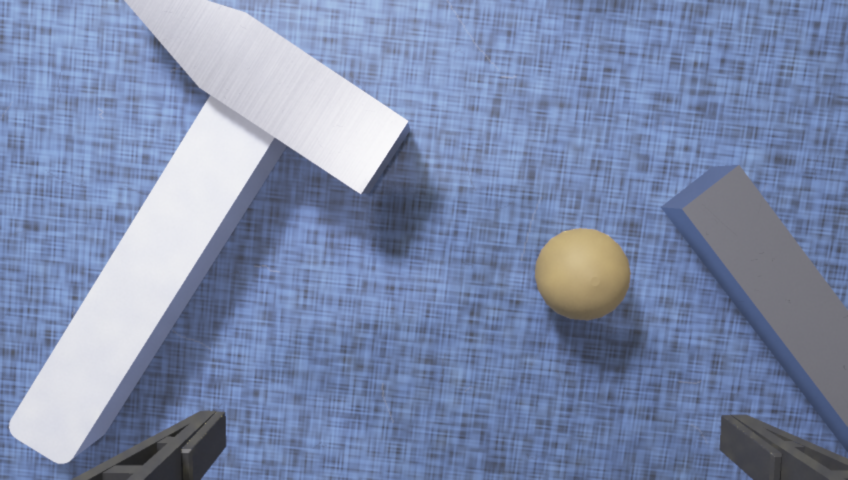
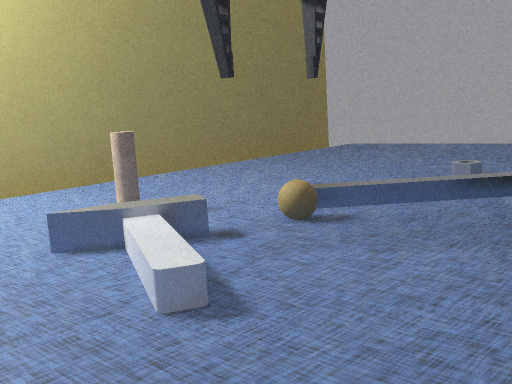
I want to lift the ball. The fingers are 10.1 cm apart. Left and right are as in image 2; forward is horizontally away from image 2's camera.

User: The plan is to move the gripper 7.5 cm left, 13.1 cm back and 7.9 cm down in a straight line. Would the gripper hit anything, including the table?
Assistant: No.
